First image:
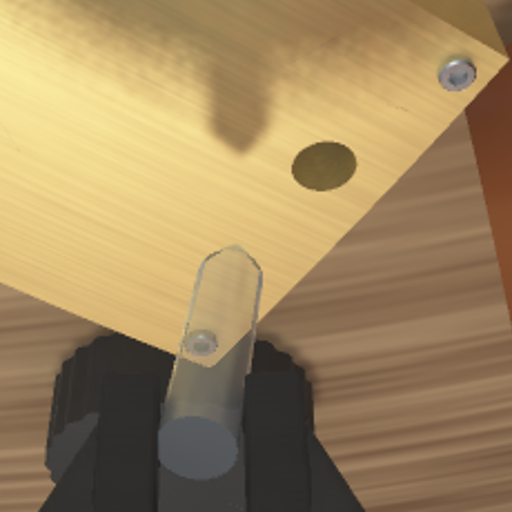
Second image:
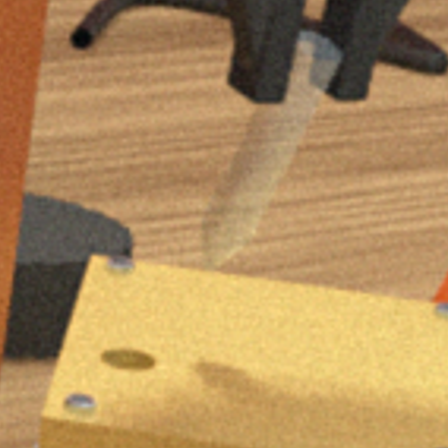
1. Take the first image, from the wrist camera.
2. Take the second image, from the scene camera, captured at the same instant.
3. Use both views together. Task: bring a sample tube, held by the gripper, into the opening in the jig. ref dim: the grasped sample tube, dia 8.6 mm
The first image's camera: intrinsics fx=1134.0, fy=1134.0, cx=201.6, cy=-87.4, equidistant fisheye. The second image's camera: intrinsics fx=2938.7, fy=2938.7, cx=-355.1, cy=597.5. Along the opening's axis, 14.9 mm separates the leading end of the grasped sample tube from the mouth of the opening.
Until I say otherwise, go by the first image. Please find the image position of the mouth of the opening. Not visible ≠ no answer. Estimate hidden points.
(324, 166)
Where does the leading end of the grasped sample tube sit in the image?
(235, 250)
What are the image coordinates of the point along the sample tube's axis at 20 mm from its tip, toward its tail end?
(220, 328)
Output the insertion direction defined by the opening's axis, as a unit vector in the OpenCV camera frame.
[-0.02, -0.47, 0.88]
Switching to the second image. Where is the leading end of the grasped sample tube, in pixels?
(207, 266)
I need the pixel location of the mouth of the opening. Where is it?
(128, 359)
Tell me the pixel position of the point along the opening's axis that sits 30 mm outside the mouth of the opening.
(152, 189)
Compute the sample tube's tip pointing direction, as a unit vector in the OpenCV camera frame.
[-0.28, 0.73, 0.62]
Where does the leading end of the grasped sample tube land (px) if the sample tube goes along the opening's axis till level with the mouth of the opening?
(194, 349)
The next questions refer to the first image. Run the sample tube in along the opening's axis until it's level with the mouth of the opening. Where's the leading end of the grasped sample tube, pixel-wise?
(230, 178)
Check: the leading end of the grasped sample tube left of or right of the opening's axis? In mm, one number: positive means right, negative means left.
-14
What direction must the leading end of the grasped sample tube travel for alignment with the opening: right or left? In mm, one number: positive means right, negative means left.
14
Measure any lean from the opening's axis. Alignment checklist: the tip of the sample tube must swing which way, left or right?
left
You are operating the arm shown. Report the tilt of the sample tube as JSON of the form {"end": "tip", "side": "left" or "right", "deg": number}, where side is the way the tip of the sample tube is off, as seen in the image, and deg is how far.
{"end": "tip", "side": "right", "deg": 6}
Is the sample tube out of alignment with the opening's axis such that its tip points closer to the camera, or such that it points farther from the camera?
farther
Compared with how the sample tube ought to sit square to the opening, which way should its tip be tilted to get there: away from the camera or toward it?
Toward it
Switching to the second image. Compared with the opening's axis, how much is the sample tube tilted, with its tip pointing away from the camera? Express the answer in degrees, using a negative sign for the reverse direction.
9
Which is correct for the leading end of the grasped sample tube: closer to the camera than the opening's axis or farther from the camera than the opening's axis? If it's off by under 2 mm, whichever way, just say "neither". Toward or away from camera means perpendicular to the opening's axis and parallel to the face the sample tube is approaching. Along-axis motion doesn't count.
farther
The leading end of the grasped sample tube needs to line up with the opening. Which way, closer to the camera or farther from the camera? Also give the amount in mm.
9 mm closer
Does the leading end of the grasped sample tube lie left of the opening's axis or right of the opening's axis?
right
